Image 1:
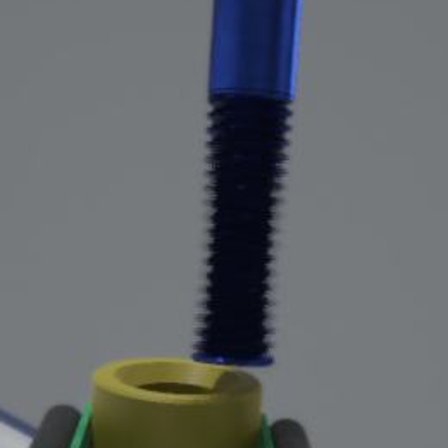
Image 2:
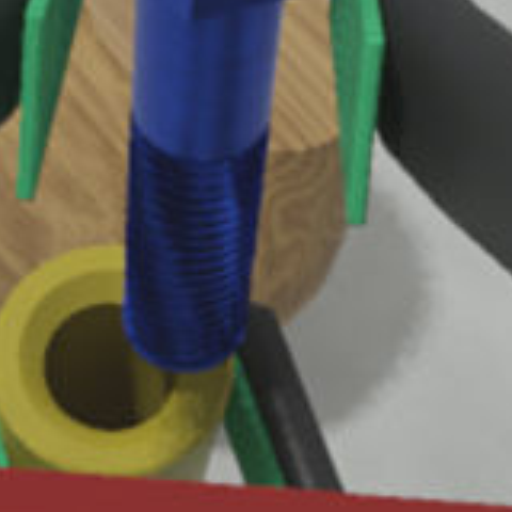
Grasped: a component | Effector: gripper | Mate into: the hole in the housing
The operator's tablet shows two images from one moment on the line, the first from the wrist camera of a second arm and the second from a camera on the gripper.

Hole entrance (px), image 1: (178, 377)
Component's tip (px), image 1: (232, 362)
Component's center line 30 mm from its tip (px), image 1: (251, 92)
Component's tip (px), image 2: (184, 320)
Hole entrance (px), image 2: (112, 356)
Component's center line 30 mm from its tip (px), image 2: (201, 97)
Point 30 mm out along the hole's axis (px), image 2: (138, 191)
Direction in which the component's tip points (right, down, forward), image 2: [-0.05, 0.65, 0.76]
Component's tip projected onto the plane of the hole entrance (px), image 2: (182, 330)
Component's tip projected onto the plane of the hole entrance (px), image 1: (231, 380)
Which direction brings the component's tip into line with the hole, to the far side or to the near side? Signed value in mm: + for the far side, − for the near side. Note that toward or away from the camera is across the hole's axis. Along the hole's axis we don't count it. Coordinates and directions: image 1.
-1
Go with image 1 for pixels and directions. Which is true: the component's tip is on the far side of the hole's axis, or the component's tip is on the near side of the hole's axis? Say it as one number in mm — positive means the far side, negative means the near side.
1
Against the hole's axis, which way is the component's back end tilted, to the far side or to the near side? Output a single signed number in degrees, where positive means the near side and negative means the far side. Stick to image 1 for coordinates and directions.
-8
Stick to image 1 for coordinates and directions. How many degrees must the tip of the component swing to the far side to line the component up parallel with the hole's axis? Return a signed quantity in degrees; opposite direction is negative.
8
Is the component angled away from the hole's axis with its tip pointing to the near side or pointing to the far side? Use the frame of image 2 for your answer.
Near side
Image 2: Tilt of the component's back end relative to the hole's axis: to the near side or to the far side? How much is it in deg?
Far side, 7°
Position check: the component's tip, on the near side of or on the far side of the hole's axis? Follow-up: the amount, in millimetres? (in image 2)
Far side, 3 mm
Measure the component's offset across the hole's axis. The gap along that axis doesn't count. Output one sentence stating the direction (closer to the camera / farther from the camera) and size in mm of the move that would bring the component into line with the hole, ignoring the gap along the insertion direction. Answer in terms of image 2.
Move it 3 mm closer to the camera.
